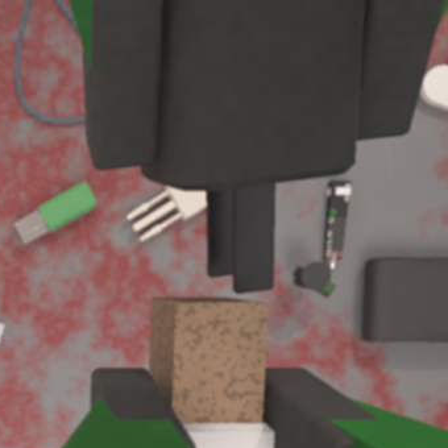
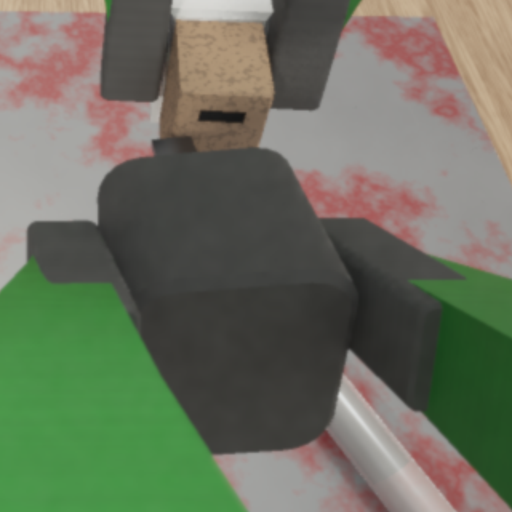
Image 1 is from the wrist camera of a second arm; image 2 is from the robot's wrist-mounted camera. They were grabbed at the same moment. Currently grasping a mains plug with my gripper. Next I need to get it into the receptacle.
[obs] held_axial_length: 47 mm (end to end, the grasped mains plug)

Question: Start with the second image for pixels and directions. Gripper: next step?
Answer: Swing the mains plug's rear end 9° left and 11° away from the camera, pivoting on its tip. Twist it 5° clockwise, as seen from its rear end. Shift the mains plug 7.5 mm right and 2.6 mm toward the camera. Then guide it straight in.

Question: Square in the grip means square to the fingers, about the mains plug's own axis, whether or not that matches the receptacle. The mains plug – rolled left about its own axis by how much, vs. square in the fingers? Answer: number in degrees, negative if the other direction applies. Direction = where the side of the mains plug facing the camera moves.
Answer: 5
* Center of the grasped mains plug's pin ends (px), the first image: (238, 283)
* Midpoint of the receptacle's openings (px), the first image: (204, 299)
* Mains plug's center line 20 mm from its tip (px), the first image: (238, 161)
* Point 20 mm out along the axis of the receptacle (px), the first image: (209, 175)
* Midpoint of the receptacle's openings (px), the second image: (214, 146)
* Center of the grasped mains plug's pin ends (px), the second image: (169, 174)
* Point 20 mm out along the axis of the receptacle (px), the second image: (223, 238)
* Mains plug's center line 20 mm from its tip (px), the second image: (192, 247)
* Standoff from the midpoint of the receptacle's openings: 2.6 mm
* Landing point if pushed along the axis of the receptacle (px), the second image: (168, 162)
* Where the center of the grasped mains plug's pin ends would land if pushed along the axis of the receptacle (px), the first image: (238, 298)
